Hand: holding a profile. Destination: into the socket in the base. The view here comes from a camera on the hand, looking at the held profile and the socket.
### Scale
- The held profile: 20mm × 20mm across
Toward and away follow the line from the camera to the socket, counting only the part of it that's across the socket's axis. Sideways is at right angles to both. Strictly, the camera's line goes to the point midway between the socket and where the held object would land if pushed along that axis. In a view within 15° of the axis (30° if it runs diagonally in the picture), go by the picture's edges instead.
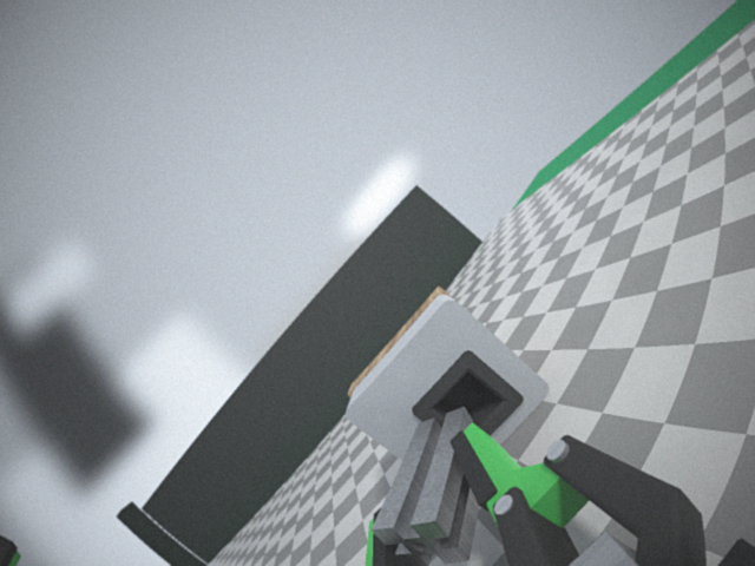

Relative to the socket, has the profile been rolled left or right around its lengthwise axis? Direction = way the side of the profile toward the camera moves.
right
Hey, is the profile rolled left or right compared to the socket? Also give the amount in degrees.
right, 18.0°
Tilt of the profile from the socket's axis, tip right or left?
right
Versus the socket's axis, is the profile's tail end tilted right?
no
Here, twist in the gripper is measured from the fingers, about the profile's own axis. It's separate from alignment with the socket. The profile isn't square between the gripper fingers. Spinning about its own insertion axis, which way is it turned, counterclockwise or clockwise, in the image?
clockwise
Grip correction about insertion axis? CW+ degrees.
-19.4°
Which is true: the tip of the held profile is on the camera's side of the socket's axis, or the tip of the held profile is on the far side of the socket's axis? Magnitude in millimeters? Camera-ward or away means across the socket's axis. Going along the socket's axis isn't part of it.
far side, 3.9 mm
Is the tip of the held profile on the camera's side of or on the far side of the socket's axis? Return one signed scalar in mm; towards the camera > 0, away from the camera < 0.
-3.9
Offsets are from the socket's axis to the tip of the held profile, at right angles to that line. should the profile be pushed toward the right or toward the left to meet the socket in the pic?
toward the right
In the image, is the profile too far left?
Yes
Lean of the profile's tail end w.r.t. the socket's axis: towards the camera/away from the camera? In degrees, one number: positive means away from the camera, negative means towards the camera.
+4.0
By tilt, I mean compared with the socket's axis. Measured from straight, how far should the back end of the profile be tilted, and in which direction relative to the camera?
4.0°, toward the camera
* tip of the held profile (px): (452, 434)
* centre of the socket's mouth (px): (469, 406)
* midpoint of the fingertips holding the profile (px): (431, 486)
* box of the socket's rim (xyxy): [433, 372, 504, 437]
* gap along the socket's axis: 10.2 mm
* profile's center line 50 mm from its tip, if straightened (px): (477, 520)
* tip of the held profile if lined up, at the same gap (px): (474, 416)
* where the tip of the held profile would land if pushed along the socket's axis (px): (449, 423)
